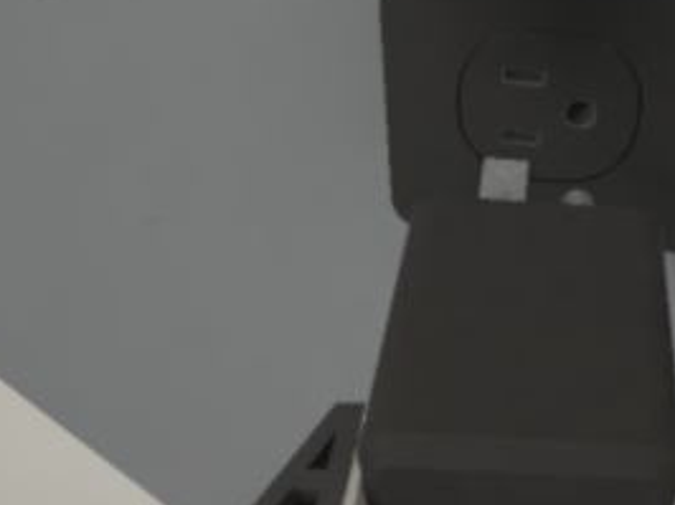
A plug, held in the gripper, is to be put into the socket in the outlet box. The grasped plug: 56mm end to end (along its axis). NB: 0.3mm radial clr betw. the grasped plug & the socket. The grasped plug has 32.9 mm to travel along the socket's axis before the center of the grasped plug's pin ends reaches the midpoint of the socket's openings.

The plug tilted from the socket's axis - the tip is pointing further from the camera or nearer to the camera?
nearer

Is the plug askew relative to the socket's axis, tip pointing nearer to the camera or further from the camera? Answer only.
nearer

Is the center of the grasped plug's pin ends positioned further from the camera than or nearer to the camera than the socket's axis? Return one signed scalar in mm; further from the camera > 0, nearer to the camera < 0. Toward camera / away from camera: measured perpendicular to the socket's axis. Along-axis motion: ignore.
-3
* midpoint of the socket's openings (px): (549, 110)
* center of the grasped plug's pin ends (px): (539, 198)
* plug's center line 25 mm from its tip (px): (531, 317)
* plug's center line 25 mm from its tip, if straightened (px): (527, 308)
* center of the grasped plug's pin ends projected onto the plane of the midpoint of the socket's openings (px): (549, 95)
